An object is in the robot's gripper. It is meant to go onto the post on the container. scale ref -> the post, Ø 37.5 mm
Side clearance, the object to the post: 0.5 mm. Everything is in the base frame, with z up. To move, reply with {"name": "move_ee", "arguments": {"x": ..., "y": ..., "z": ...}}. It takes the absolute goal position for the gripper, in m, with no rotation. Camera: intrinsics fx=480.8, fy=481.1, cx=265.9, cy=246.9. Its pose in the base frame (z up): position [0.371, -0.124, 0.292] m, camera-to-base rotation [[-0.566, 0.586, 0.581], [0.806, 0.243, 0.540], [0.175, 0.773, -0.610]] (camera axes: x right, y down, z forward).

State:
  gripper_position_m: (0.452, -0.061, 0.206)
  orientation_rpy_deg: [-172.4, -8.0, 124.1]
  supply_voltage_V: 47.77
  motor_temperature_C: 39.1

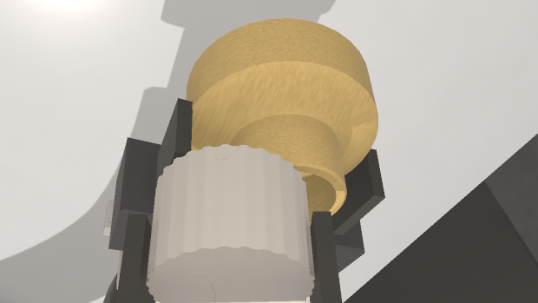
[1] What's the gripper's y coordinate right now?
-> -0.061 m

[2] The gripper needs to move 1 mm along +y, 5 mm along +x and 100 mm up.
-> {"name": "move_ee", "arguments": {"x": 0.457, "y": -0.060, "z": 0.306}}
